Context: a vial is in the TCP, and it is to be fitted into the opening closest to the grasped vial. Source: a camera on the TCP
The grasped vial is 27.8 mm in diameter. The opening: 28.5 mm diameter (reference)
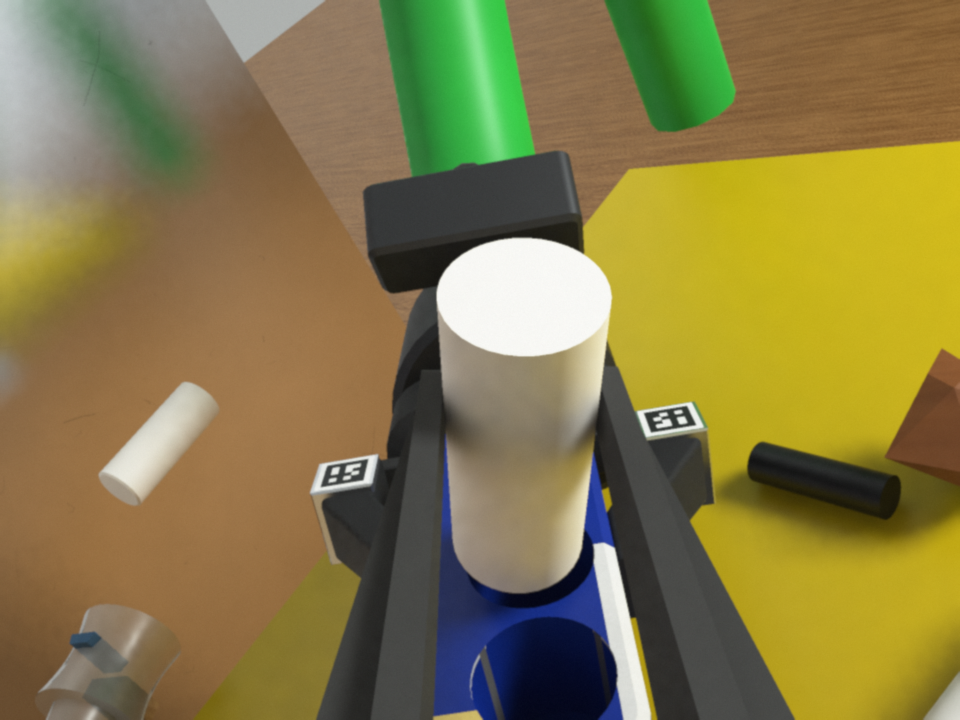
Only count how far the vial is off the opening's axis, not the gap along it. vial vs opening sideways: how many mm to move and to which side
2 mm, right
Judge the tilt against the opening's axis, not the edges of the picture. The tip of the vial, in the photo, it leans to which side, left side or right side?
left
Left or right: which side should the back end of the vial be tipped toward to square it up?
Left
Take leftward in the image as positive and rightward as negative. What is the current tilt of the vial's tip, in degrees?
8°
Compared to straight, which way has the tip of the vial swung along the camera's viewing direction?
Away from the camera
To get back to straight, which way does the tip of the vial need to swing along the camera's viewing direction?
Toward the camera
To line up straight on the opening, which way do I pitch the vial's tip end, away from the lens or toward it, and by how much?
Toward the lens, 14°
